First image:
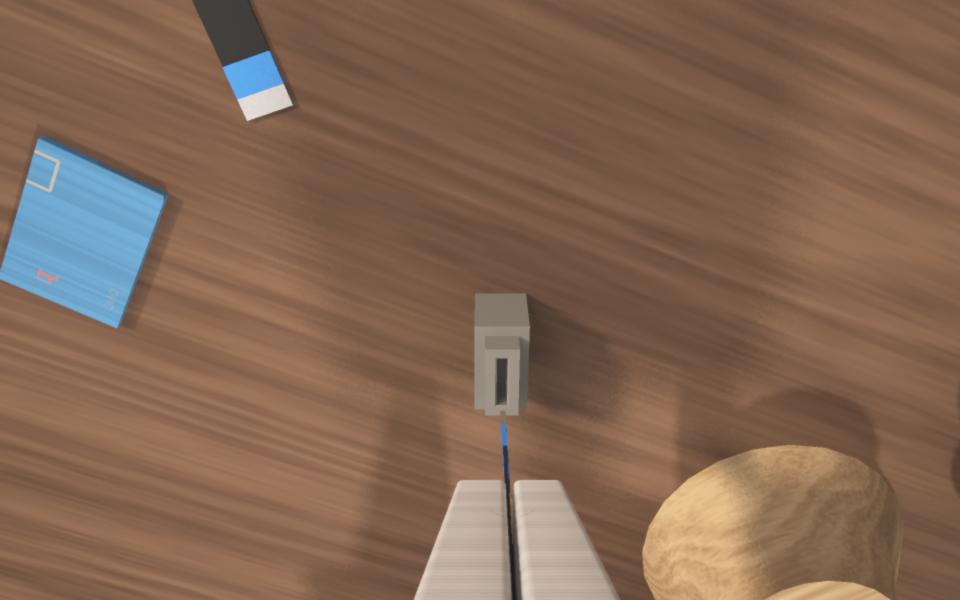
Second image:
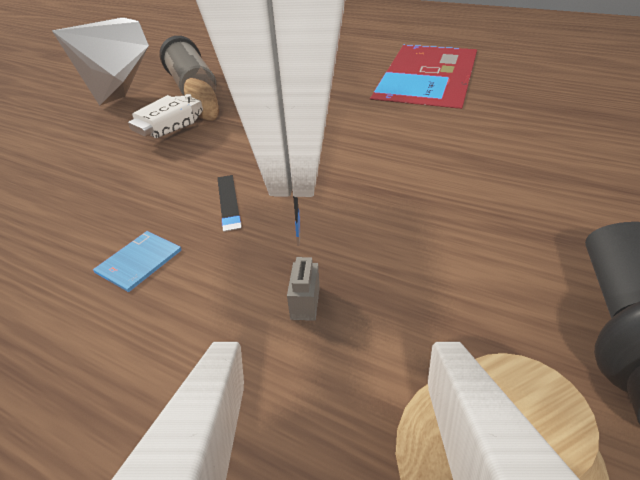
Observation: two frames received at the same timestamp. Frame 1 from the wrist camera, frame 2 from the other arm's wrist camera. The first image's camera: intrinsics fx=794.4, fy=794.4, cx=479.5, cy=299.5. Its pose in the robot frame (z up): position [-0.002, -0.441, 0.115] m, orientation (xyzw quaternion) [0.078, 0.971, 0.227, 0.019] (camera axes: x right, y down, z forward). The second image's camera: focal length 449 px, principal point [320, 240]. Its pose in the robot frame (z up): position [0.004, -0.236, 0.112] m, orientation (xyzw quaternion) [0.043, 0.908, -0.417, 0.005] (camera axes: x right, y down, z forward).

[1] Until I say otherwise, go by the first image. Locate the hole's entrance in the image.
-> [502, 383]
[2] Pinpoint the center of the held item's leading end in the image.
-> [504, 433]
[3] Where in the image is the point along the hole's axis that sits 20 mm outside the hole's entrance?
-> [505, 448]
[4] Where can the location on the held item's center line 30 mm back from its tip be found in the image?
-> [510, 560]
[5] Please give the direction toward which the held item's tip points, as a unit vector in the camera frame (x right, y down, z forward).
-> [0.00, -0.41, 0.91]
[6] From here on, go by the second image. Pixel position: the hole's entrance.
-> [302, 269]
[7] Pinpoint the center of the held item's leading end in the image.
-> [299, 237]
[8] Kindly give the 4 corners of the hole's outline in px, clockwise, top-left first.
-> [301, 260], [306, 261], [303, 279], [297, 279]
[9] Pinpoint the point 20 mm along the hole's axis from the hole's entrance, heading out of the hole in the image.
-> [298, 230]
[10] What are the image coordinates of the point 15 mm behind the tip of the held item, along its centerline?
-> [296, 204]
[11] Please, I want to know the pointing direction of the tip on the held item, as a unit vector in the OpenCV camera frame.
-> [0.04, 0.78, 0.62]
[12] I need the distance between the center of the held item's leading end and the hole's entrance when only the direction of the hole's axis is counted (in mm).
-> 16.2 mm
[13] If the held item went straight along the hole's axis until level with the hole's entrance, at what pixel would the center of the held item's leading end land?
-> [302, 269]
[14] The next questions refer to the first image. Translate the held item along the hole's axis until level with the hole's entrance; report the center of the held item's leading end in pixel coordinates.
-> [502, 381]
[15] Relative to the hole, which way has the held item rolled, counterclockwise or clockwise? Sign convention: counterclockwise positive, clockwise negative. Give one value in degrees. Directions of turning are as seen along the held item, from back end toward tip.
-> 4
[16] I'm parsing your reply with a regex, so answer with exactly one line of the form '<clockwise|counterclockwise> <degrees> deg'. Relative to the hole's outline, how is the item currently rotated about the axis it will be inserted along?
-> counterclockwise 4 deg
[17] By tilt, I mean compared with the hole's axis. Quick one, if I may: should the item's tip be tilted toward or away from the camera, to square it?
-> Toward
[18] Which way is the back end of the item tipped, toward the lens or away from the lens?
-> Toward the lens
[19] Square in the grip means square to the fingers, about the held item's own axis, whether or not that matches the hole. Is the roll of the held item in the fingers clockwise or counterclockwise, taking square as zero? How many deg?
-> counterclockwise, 4 degrees
